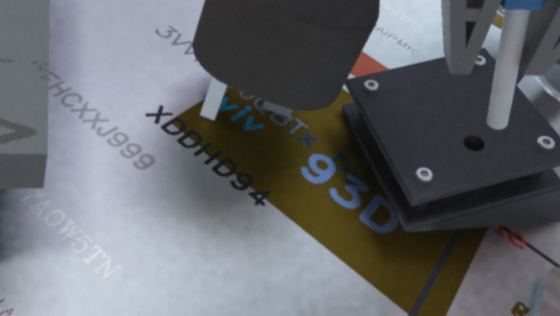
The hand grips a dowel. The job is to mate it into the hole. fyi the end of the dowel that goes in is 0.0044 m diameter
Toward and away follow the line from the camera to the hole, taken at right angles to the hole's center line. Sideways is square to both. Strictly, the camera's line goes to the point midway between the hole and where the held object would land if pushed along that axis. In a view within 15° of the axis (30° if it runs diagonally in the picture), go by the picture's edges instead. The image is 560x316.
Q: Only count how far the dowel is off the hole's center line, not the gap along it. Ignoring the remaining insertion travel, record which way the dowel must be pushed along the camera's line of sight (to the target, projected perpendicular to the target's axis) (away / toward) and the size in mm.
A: Away, 4.9 mm
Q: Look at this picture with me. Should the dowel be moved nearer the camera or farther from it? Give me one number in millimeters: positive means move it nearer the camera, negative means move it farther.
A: -4.9 mm
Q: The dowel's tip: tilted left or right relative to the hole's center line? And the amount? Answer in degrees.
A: Right, 7°
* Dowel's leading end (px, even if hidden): [496, 123]
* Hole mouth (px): [474, 143]
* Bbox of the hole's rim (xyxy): [463, 135, 484, 151]
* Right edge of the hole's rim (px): [484, 147]
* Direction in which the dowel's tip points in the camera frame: [0.17, 0.72, 0.68]
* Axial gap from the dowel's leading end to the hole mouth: 14.1 mm
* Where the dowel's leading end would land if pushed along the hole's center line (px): [482, 161]
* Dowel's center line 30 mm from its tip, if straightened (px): [536, 19]
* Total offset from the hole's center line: 5.8 mm
